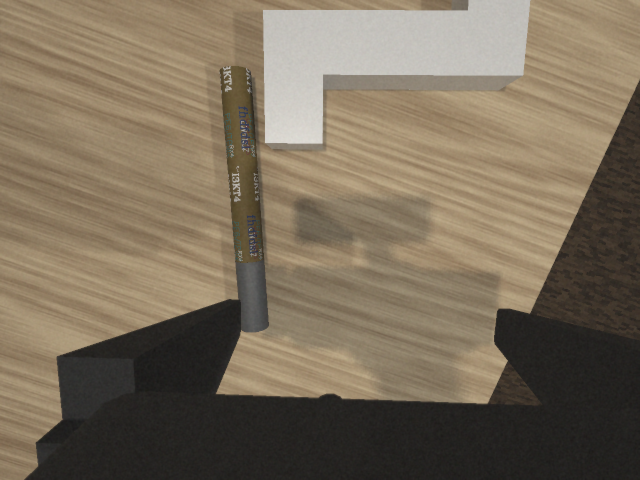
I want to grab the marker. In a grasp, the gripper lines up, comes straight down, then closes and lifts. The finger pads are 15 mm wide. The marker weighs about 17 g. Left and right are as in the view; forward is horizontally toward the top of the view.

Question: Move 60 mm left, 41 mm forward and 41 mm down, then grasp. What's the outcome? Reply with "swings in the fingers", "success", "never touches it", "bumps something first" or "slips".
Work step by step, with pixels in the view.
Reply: Open fingertips: (141, 207) and (339, 213)
Their height above the table: 24 mm
Way in: clear.
Between the pads: nothing. They close 8 mm short of it.
Answer: never touches it

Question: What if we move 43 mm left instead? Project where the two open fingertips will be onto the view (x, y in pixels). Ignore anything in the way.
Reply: (131, 316) and (384, 325)

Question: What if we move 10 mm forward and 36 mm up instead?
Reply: (206, 330) and (568, 343)

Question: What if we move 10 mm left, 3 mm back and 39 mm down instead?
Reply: (241, 293) and (435, 300)

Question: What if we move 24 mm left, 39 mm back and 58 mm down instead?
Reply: (228, 342) and (396, 347)

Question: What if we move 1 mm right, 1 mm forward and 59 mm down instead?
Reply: (269, 275) and (443, 281)

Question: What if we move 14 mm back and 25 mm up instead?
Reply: (222, 387) and (534, 398)
